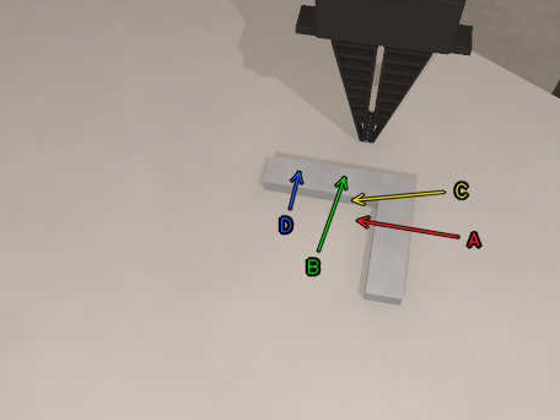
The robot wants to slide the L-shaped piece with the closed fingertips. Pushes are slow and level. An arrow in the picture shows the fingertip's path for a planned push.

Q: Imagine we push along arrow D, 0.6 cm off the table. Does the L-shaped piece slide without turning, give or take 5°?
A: No.
